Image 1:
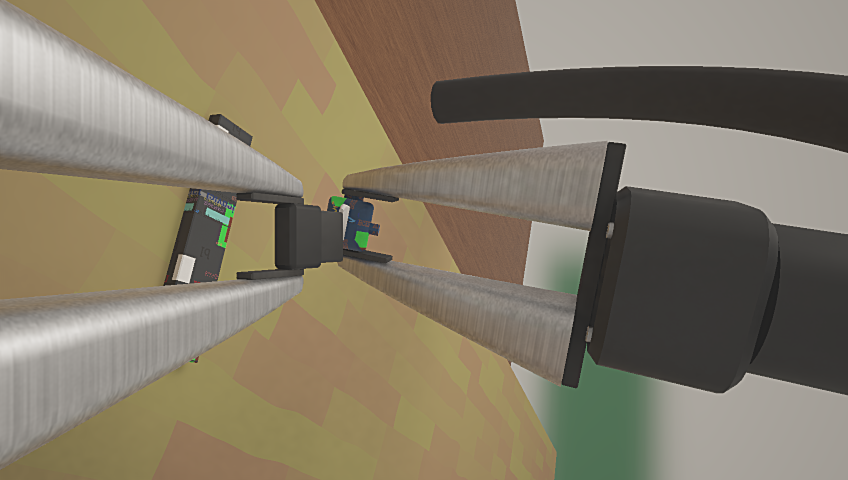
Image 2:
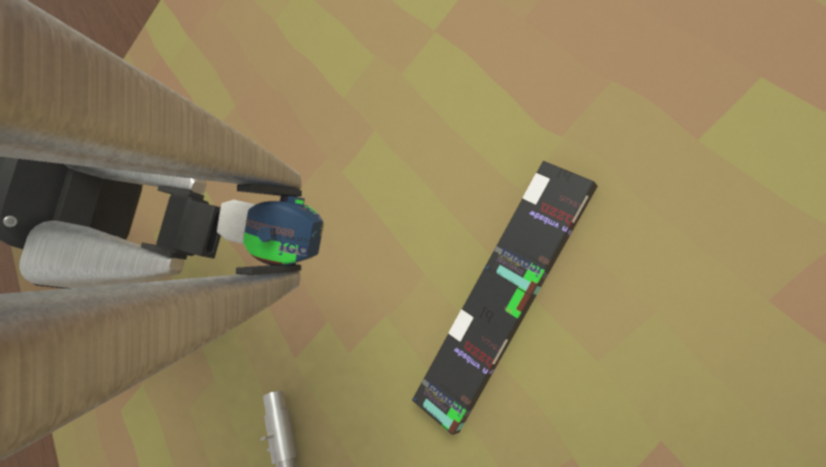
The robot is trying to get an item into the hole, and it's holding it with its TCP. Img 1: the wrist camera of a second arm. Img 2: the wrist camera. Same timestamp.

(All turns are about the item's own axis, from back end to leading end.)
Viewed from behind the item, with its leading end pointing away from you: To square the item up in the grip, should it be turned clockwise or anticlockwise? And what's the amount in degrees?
Clockwise, 4.0°
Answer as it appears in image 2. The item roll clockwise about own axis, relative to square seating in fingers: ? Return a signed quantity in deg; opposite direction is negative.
-4.0
